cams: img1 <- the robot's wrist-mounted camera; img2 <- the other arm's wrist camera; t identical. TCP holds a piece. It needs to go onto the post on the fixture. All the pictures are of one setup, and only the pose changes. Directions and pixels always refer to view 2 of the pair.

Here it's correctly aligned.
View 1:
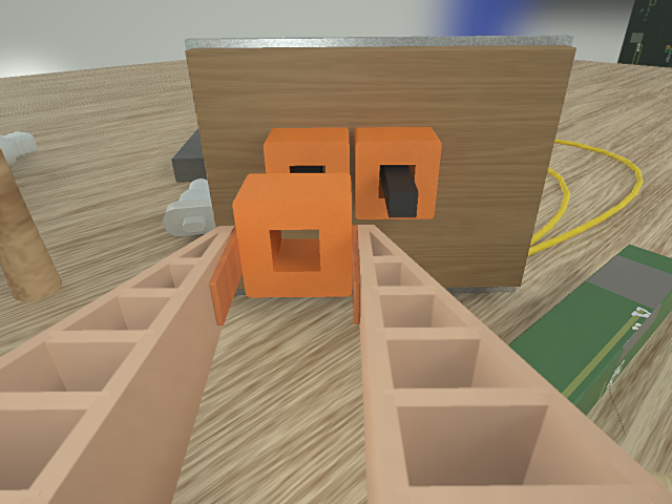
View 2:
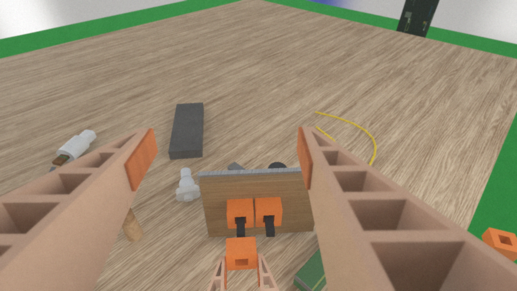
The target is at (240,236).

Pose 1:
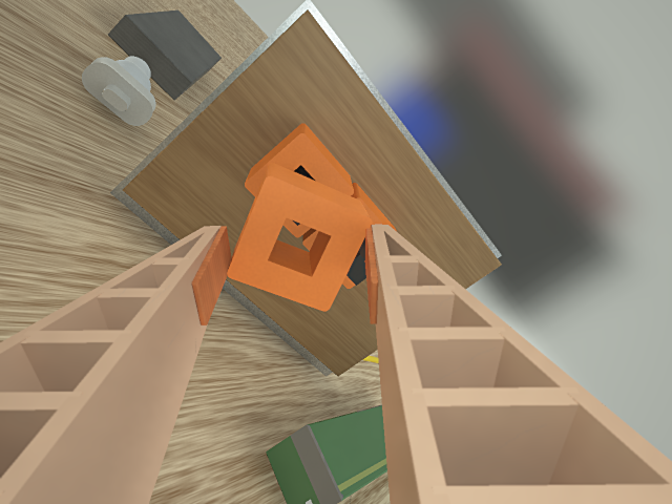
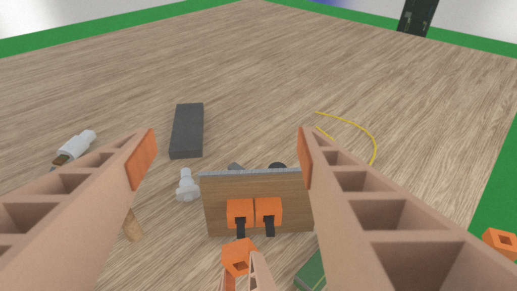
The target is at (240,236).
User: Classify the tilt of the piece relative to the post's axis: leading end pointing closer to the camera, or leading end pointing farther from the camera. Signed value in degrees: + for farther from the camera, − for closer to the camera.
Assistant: 5.8
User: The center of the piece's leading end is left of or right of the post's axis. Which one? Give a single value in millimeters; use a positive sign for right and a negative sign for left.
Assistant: 0
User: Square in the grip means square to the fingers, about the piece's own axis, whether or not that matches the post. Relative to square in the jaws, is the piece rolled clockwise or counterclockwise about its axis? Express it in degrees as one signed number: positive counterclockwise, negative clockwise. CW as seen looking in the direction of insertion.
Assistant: -25.6
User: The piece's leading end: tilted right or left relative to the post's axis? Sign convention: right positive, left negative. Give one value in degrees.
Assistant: 2.5
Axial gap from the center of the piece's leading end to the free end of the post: 14 mm

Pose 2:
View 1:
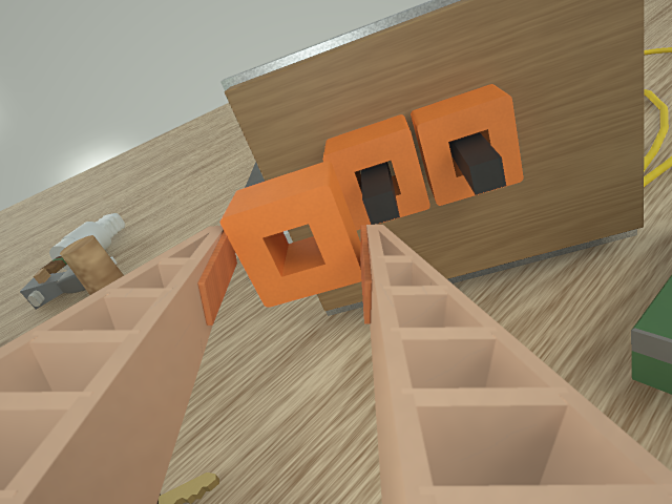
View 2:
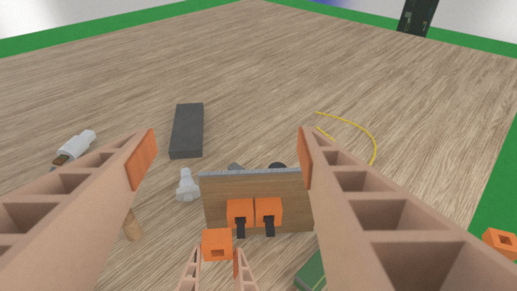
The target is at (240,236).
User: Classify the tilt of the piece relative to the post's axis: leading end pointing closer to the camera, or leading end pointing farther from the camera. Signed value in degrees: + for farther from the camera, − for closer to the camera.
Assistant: 0.1
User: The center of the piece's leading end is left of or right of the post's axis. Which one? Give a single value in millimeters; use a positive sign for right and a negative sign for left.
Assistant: -23
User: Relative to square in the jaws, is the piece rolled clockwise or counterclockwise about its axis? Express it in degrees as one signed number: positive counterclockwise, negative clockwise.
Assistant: 18.2
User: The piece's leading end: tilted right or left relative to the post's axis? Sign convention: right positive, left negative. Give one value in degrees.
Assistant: -1.2
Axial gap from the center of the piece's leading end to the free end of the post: 2 mm

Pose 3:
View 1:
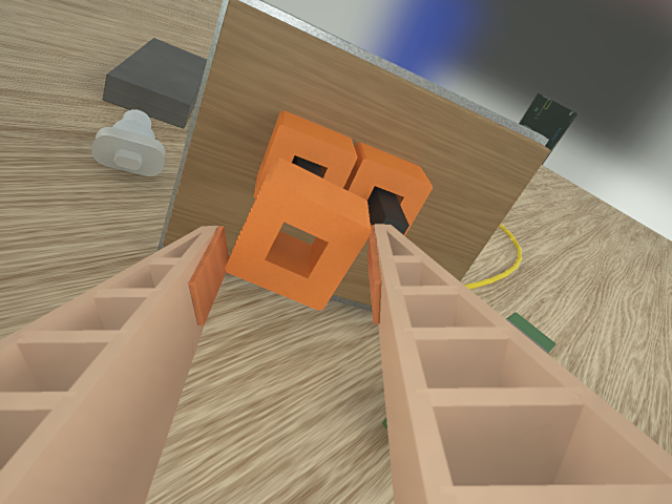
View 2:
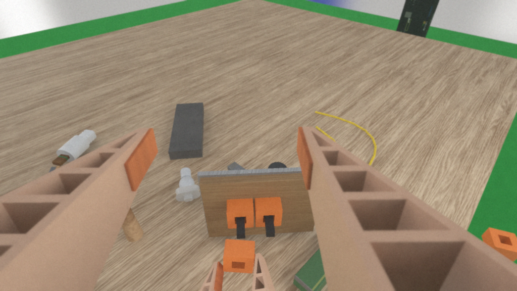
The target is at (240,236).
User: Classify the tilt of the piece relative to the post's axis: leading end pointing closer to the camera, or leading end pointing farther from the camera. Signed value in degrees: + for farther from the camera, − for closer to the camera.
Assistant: 0.1
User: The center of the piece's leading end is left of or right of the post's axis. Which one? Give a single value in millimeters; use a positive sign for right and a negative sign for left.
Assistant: -1
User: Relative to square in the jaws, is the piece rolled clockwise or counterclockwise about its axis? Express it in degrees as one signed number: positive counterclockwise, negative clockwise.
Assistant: -28.4
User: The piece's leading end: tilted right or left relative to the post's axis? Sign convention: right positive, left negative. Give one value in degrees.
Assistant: 5.8
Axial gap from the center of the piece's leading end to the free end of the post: 12 mm
